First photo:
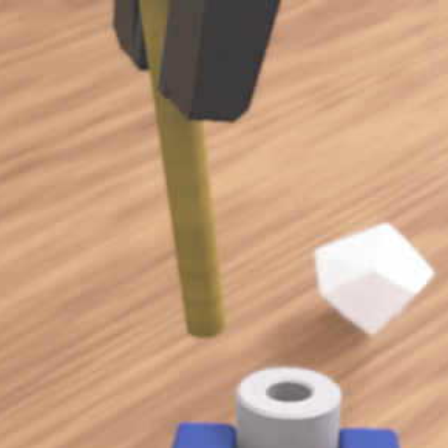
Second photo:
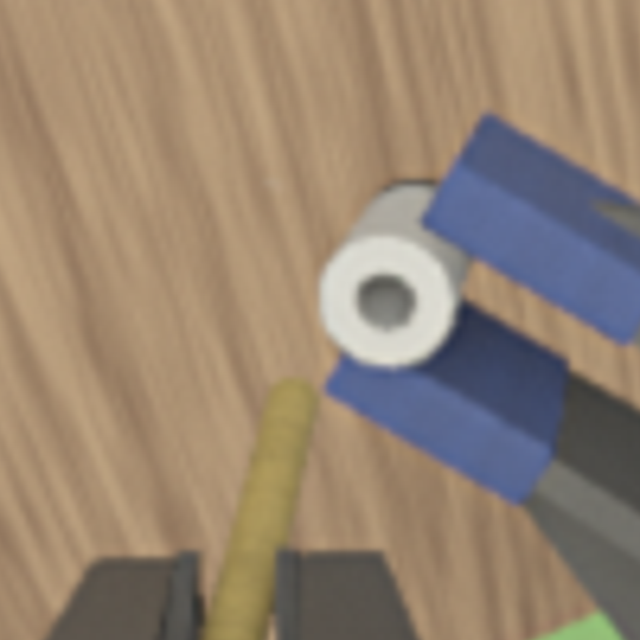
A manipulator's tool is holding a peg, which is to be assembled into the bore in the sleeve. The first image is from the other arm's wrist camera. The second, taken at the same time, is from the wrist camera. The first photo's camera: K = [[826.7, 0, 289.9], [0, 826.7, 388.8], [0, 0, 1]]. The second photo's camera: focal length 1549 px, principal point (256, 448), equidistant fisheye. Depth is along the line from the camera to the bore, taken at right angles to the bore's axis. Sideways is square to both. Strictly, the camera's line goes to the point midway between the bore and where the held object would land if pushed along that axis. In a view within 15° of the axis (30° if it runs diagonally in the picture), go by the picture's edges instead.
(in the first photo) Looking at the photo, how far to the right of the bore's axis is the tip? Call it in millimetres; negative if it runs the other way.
-9
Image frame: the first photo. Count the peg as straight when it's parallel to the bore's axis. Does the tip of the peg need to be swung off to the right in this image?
No.
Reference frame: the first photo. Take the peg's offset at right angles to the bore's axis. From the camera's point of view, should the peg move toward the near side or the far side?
Toward the near side.
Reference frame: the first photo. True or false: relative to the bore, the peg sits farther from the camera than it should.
True
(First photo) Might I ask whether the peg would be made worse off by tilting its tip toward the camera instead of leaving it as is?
No
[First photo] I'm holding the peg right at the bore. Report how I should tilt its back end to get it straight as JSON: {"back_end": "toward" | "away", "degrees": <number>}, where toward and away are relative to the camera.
{"back_end": "away", "degrees": 8}
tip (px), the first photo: (206, 328)
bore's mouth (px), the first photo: (288, 389)
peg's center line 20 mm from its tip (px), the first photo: (184, 158)
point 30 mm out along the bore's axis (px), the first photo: (298, 119)
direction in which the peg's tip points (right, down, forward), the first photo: [0.05, 0.81, 0.59]
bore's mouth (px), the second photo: (384, 303)
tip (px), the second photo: (293, 399)
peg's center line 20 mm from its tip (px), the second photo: (261, 528)
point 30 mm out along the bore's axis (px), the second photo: (317, 433)
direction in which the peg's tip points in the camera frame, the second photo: [0.14, -0.52, 0.84]
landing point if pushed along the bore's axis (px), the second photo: (307, 375)
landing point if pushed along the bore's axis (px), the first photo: (207, 376)
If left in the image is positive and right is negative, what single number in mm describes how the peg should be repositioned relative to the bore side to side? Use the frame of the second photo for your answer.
-3 mm
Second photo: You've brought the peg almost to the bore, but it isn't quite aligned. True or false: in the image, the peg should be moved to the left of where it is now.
False
